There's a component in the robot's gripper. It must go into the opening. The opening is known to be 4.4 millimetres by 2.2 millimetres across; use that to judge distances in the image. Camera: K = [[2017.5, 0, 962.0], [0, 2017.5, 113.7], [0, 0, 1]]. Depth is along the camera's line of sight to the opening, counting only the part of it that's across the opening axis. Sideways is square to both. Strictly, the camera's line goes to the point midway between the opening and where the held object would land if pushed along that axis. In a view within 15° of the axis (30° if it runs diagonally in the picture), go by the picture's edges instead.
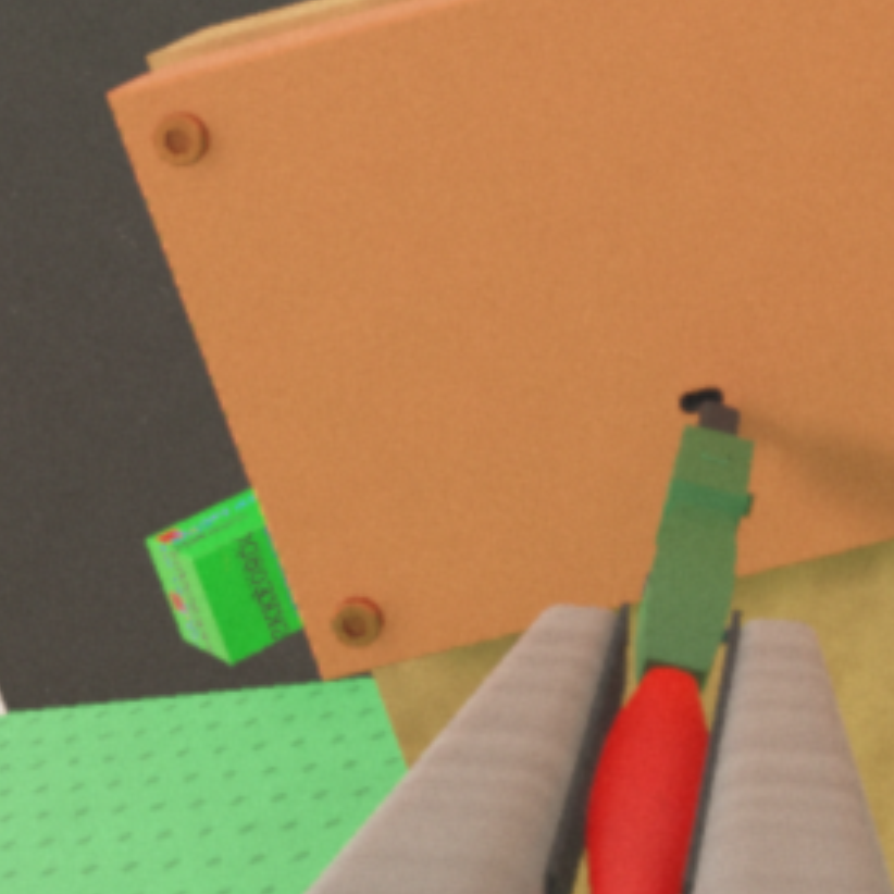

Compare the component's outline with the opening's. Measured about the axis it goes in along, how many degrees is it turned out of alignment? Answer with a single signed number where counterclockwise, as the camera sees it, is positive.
-32 degrees

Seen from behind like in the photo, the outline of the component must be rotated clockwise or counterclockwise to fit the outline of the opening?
counterclockwise

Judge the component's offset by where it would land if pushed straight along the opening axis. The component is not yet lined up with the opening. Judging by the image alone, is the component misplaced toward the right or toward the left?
Toward the right

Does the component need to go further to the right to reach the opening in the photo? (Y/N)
N

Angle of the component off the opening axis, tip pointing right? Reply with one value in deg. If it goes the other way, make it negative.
-3

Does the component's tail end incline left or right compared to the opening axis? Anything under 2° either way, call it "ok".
Right

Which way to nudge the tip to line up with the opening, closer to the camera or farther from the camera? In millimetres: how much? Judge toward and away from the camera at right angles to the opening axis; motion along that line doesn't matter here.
Closer, 0.2 mm

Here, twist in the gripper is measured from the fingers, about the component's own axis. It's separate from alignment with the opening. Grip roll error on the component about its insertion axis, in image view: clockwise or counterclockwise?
clockwise

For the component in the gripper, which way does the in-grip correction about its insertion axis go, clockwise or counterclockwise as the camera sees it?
counterclockwise

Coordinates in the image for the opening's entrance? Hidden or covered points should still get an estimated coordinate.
(701, 400)

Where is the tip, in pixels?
(720, 412)

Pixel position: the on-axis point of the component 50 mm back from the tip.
(669, 694)

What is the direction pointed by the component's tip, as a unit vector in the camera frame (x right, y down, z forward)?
[-0.05, -0.24, 0.97]

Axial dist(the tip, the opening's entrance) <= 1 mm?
Yes

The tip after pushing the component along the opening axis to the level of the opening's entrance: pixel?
(721, 409)
